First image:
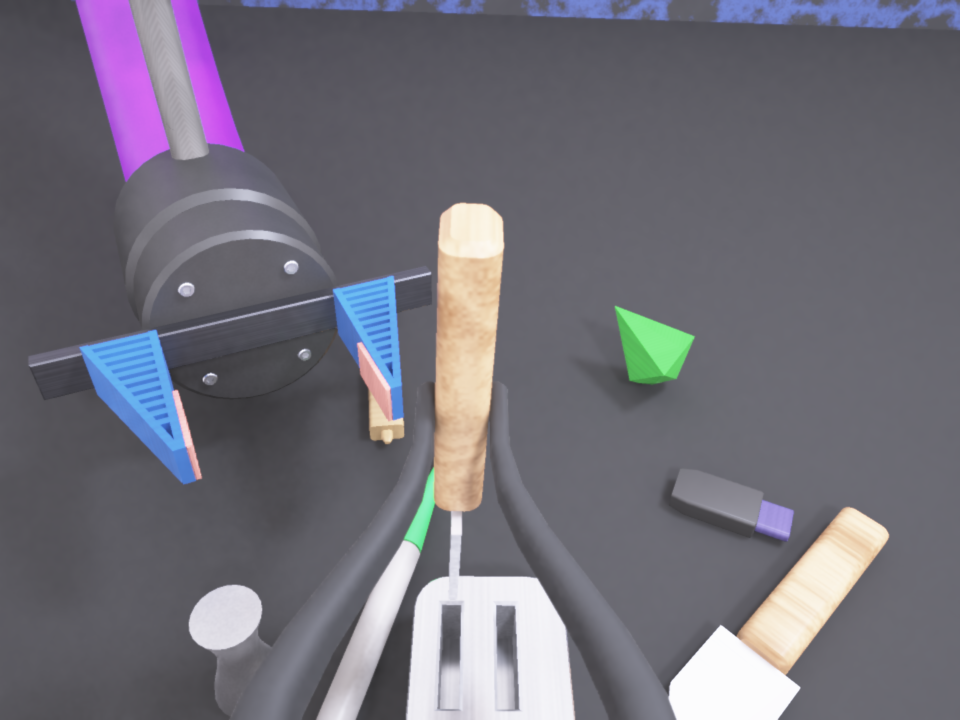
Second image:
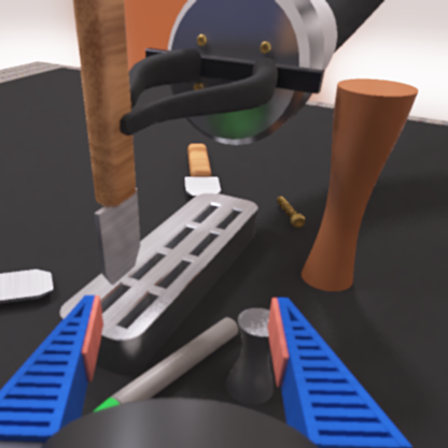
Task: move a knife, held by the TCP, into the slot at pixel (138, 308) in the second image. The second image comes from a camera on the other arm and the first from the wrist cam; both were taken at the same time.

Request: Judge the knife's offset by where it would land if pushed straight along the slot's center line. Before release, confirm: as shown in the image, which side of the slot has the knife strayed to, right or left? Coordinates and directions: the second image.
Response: Left

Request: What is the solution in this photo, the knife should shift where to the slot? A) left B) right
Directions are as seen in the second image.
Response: B

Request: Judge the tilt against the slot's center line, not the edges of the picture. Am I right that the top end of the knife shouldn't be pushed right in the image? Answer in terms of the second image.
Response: No

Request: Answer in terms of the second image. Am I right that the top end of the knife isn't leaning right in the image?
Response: Yes

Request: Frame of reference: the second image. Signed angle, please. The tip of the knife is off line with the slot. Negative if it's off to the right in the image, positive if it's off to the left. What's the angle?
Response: -2°

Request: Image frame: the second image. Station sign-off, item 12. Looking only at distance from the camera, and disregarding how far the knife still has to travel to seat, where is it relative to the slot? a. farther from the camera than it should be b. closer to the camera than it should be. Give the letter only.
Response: b

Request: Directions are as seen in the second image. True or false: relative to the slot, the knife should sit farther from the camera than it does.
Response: True
